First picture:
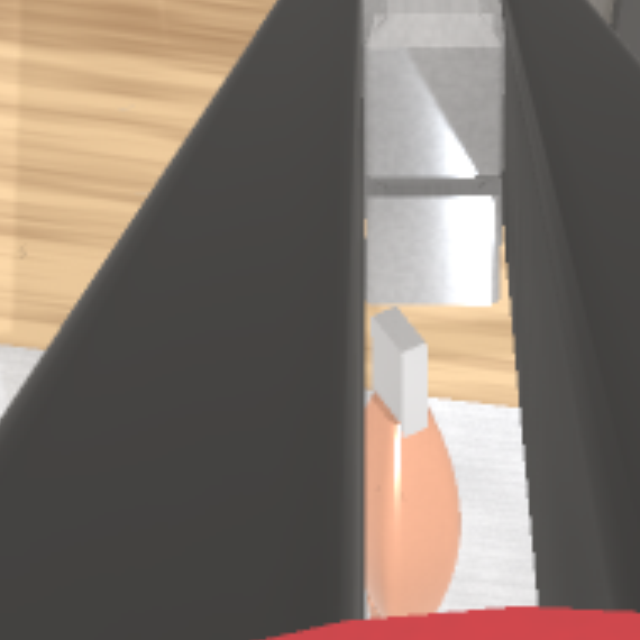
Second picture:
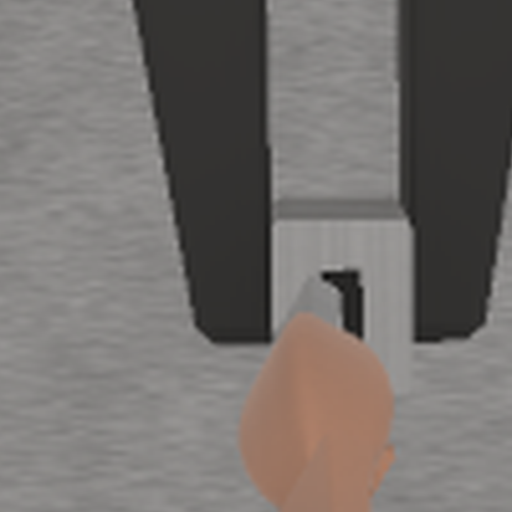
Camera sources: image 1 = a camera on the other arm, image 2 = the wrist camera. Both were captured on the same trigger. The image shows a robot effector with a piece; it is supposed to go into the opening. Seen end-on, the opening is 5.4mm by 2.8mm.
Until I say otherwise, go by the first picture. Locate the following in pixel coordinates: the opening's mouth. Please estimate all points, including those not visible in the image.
(430, 258)
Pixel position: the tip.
(398, 329)
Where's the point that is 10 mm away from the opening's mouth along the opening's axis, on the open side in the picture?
(430, 361)
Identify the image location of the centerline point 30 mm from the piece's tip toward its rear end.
(402, 561)
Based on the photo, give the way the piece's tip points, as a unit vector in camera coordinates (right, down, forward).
[0.00, -0.76, -0.65]
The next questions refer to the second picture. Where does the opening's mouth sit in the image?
(342, 308)
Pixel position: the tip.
(307, 309)
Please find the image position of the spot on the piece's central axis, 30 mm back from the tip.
(318, 451)
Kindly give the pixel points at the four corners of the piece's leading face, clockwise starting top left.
(309, 272), (338, 287), (305, 346), (277, 331)
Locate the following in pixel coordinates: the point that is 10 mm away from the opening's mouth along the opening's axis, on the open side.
(344, 323)
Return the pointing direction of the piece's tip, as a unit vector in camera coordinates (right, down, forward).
[-0.04, -0.44, 0.90]
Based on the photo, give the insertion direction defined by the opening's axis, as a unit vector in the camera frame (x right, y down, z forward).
[-0.02, -0.25, 0.97]
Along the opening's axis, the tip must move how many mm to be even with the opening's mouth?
6 mm
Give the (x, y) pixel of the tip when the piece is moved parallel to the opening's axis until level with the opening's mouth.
(307, 300)
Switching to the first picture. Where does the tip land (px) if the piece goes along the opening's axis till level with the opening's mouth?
(398, 263)
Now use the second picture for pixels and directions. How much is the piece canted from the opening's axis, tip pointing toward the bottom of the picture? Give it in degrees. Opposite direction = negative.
-11
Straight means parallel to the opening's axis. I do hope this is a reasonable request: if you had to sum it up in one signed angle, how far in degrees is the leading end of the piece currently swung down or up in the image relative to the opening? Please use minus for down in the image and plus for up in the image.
+11°
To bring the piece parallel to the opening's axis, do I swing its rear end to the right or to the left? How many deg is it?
left, 1 deg
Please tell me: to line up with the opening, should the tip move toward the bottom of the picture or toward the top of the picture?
down
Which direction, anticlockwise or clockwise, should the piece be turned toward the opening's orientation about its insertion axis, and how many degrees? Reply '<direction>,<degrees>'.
anticlockwise,29
